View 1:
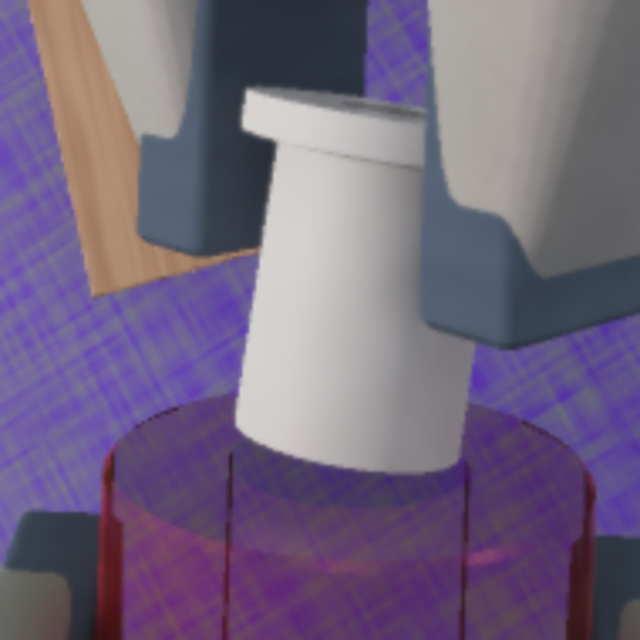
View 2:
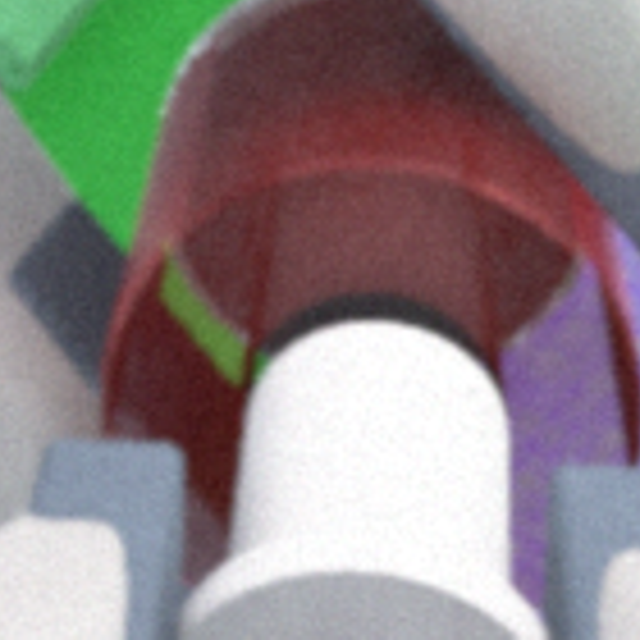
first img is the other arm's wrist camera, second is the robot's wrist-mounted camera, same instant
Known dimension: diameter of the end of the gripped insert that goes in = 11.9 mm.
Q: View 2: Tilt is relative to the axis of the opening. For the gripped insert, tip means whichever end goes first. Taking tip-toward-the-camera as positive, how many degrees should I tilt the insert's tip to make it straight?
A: -8 degrees
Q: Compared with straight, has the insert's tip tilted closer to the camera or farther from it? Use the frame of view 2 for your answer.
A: Closer to the camera.
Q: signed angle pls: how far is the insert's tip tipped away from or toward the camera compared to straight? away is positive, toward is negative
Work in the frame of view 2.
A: -8°
